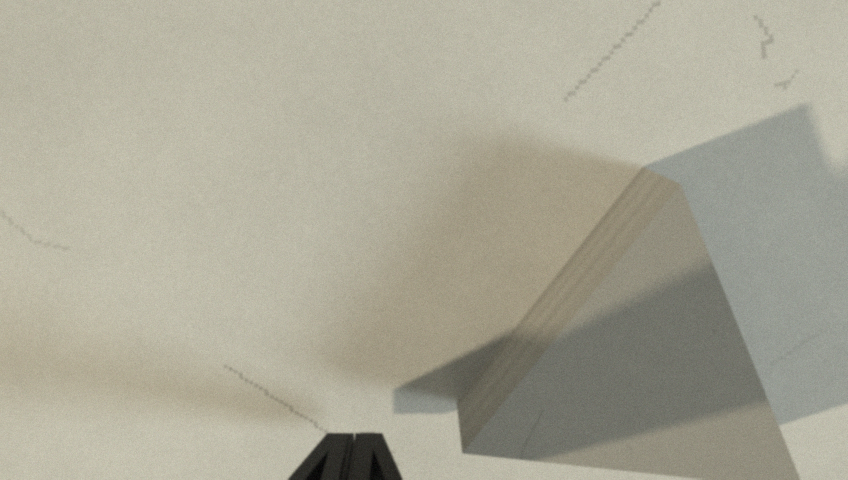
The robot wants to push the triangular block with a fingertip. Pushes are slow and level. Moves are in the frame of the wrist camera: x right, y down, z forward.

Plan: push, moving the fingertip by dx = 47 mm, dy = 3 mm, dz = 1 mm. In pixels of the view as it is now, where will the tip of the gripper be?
(658, 464)

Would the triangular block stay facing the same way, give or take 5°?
Yes.
